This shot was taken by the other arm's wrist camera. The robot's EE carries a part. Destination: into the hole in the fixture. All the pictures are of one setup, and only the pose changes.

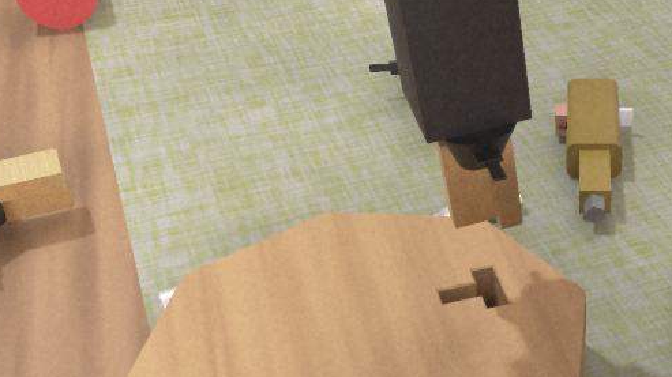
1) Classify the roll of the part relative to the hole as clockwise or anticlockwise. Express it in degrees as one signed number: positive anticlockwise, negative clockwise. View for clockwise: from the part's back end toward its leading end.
0
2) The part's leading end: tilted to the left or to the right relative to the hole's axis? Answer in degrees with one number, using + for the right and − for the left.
5
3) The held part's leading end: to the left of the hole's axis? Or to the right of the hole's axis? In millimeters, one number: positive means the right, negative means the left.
3.7
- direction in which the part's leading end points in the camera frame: [0.07, 0.76, 0.64]

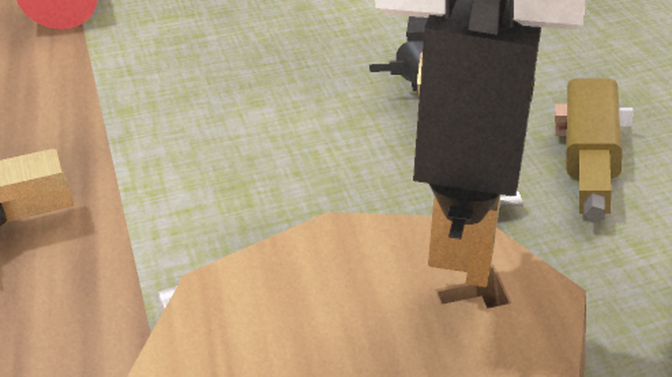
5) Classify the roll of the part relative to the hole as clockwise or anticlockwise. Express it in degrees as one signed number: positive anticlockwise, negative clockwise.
-22
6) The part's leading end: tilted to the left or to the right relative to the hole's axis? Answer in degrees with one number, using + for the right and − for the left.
-9
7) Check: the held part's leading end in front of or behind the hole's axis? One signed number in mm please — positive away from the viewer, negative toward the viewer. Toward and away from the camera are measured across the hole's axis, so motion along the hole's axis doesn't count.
1.6
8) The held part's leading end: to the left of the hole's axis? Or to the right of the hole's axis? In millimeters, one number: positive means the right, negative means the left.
-1.9
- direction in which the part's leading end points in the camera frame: [-0.16, 0.78, 0.60]

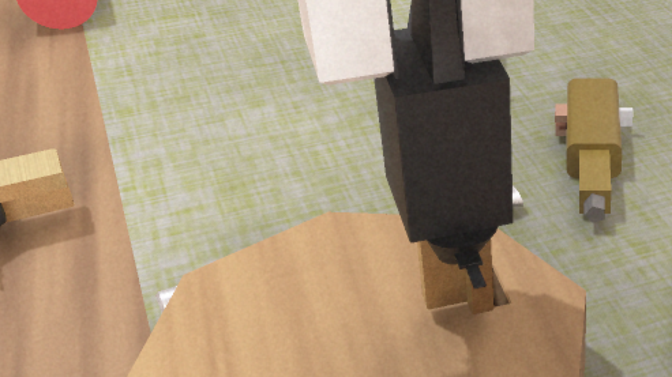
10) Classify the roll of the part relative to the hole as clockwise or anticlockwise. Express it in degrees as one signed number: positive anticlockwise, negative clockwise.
0
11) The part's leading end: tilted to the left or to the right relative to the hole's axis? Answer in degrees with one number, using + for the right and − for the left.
-1
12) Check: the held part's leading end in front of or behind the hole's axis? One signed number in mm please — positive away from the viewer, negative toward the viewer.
-5.7
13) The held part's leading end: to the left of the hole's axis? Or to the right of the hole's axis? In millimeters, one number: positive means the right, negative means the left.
-3.2
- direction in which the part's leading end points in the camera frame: [-0.03, 0.73, 0.68]
